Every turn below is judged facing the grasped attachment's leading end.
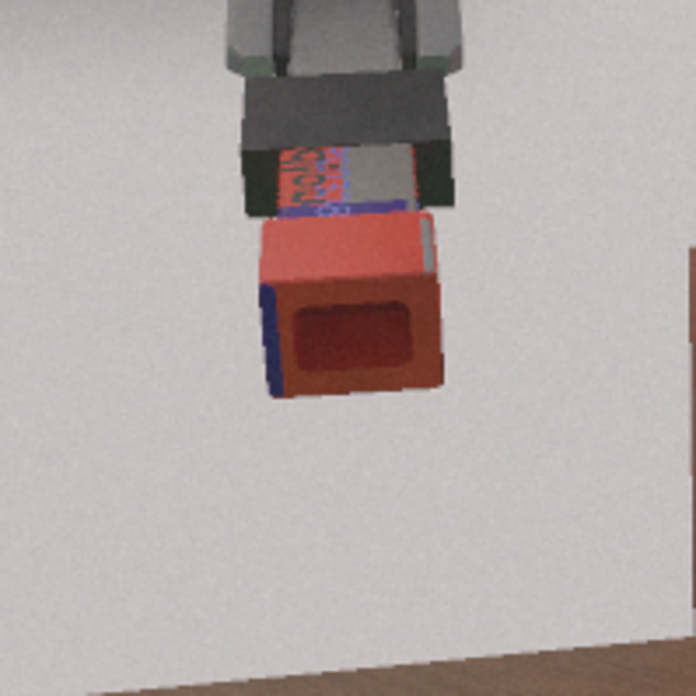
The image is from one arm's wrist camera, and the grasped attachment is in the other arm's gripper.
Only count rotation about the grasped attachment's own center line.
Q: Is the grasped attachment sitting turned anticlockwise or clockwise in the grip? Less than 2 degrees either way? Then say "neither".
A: Anticlockwise
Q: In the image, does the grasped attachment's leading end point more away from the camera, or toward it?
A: Toward
